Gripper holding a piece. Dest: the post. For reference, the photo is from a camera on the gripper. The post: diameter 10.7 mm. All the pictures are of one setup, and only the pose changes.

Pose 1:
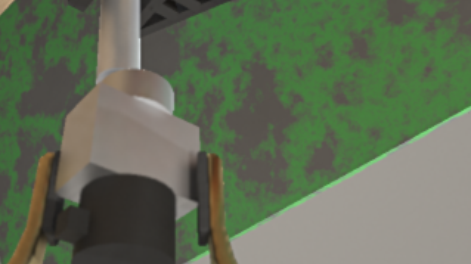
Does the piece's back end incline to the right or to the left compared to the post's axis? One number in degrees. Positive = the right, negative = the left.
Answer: -3
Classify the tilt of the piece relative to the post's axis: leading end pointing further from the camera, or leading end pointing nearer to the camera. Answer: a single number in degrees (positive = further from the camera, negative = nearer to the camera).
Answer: -2

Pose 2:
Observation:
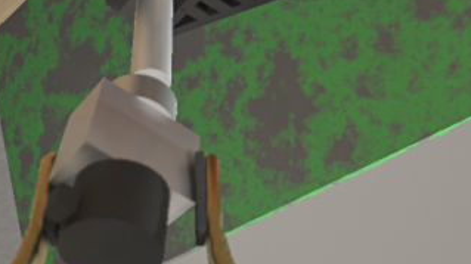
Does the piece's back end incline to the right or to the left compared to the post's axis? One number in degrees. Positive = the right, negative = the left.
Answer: -5
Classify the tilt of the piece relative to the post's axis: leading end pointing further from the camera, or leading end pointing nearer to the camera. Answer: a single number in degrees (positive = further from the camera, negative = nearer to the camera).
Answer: 10

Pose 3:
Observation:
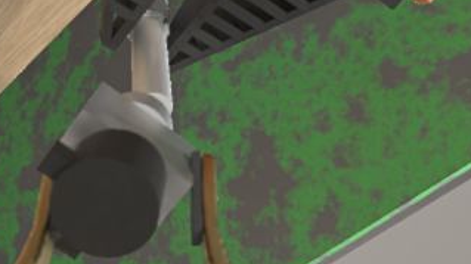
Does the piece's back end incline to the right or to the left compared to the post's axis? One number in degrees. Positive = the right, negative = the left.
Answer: -8
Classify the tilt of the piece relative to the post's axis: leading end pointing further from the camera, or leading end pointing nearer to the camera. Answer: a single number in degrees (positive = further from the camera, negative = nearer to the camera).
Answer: 23

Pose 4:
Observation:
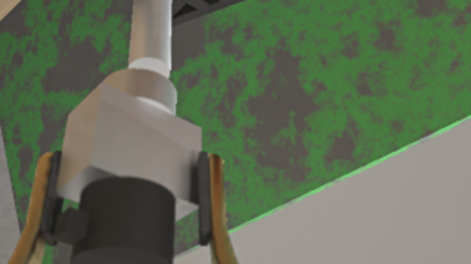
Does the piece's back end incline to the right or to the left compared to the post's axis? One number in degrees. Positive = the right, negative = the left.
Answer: -1
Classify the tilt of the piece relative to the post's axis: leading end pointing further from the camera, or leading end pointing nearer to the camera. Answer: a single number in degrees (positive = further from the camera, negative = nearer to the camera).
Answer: -2
